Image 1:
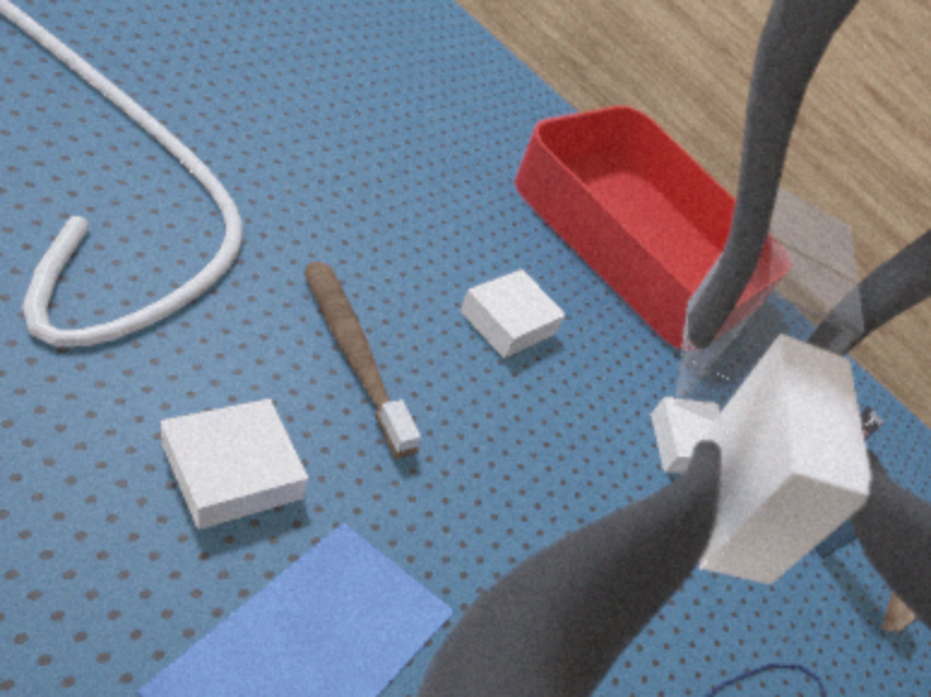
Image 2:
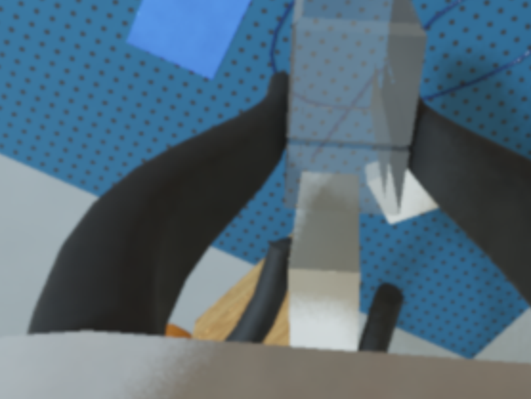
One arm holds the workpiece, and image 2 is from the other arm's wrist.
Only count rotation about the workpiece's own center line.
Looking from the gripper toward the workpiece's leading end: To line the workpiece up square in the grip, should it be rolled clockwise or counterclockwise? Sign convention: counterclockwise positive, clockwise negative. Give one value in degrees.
+25
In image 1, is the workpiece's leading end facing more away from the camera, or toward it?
away
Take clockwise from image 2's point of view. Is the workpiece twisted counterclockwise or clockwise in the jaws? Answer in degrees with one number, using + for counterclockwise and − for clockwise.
+25
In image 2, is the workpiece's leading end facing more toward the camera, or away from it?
toward
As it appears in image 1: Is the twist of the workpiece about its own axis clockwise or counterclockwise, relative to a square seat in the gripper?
clockwise
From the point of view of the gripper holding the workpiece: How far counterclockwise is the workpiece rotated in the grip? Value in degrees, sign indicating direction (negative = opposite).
-25
